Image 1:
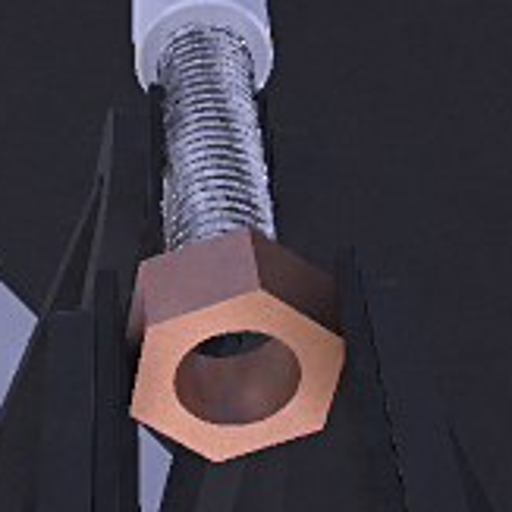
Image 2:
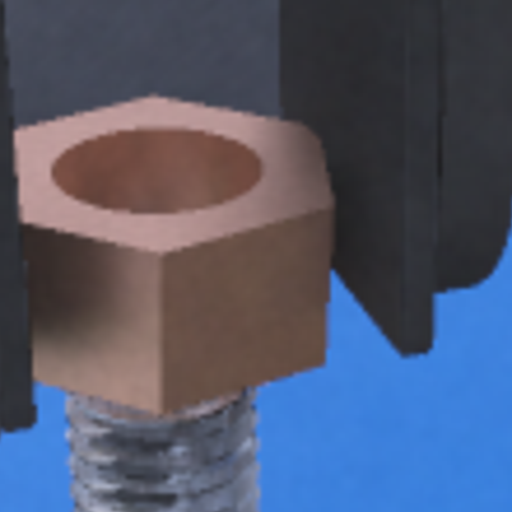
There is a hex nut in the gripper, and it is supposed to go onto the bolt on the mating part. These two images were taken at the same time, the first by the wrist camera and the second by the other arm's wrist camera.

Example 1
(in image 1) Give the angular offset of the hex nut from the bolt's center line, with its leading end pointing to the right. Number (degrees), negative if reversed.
-3
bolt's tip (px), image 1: [224, 292]
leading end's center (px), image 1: [226, 311]
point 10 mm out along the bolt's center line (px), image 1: [230, 358]
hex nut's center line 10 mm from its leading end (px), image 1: [237, 378]
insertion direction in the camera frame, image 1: [0.01, -0.63, 0.78]
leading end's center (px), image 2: [156, 327]
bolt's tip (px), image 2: [158, 369]
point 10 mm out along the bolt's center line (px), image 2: [151, 218]
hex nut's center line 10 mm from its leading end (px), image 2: [156, 172]
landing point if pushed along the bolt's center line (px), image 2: [158, 369]
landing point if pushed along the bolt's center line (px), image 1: [224, 293]
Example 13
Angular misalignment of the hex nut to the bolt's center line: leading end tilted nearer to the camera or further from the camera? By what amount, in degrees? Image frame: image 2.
1° nearer
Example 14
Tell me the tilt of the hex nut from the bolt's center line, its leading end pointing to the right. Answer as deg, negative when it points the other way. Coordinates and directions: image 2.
-3
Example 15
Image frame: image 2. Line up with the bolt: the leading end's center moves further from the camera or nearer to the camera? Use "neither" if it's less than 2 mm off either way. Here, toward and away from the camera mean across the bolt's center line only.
neither
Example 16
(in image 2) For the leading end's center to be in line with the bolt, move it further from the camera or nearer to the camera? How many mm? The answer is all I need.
0.1 mm further
